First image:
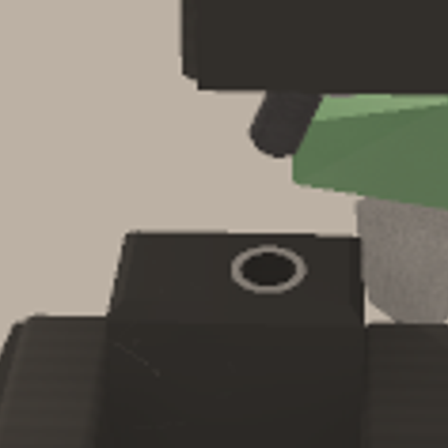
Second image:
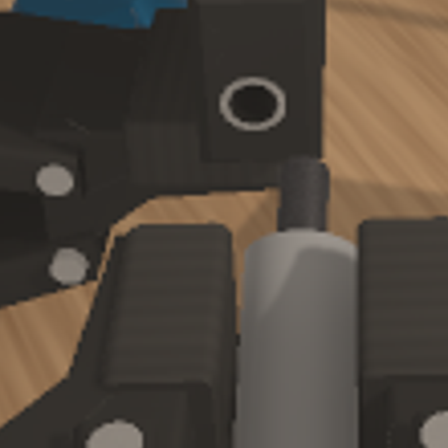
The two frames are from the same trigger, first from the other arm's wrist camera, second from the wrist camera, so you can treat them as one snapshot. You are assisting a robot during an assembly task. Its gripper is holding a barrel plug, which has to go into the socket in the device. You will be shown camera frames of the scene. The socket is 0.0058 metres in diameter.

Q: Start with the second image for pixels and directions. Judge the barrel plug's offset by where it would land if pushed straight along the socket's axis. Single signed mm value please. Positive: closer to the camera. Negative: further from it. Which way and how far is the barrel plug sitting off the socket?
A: 0.6

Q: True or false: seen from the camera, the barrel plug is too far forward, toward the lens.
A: True

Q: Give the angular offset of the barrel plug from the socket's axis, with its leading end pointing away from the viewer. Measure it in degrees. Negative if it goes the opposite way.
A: -21

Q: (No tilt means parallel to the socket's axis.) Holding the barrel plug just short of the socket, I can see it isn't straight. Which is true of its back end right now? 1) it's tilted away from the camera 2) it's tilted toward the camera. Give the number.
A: 1
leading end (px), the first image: x=270, y=146
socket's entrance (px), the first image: x=268, y=269
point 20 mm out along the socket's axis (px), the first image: x=269, y=100
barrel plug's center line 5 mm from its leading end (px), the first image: x=288, y=107
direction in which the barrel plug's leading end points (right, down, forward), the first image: [-0.38, 0.83, 0.41]
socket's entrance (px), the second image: x=253, y=104
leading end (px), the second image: x=304, y=163
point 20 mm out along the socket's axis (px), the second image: x=243, y=222
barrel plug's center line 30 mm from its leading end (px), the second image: x=296, y=438
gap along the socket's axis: 1.10 cm
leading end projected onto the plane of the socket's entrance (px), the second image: x=306, y=102
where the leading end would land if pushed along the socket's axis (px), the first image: x=269, y=233

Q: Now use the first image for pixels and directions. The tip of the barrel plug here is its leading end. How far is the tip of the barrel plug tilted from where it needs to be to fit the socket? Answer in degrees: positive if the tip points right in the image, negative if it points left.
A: -21°

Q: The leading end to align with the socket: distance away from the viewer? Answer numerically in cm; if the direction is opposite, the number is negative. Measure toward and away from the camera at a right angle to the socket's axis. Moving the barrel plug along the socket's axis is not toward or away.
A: -0.62

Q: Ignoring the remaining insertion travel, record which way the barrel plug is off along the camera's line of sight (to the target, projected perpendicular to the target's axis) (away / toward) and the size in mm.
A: Away, 6.2 mm
